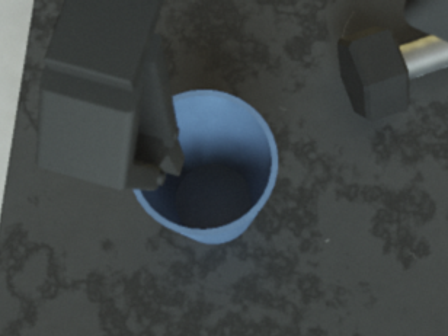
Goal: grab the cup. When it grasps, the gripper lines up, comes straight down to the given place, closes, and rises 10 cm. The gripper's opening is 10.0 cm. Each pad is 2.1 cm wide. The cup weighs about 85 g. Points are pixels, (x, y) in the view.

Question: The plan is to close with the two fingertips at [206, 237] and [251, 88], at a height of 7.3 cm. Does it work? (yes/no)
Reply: no
